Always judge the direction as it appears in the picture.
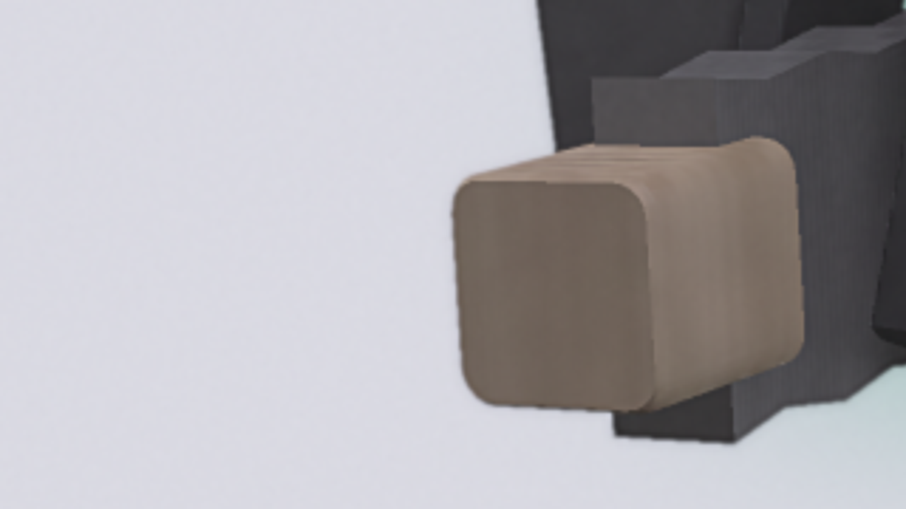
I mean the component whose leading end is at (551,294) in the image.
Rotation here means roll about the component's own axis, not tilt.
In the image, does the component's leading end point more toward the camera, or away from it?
Toward

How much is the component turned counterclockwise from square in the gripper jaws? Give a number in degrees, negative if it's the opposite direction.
5

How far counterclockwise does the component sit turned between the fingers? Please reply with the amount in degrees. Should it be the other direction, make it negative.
5
